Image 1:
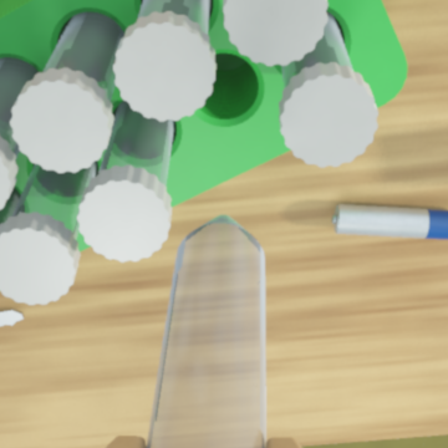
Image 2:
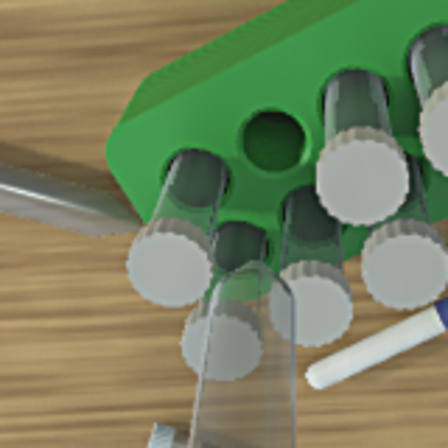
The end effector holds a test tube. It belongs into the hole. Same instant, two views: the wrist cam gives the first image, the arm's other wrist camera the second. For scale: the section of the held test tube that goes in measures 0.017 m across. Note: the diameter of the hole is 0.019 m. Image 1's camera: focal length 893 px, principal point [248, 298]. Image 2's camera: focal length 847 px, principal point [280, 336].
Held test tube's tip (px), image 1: [223, 223]
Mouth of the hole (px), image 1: [224, 88]
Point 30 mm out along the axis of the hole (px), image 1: [223, 131]
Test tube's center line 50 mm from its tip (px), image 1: [211, 377]
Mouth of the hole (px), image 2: [273, 144]
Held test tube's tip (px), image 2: [255, 268]
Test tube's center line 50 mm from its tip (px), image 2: [245, 414]
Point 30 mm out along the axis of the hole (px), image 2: [268, 186]
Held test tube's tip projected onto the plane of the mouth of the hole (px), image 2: [273, 140]
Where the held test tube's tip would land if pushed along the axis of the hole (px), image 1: [224, 93]

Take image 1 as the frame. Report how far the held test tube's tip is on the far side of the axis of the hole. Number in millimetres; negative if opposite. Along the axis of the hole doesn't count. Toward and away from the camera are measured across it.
1.2

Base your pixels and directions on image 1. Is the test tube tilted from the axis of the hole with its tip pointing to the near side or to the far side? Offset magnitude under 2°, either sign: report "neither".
neither

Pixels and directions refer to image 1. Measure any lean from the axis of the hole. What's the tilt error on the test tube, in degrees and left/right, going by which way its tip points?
2° right
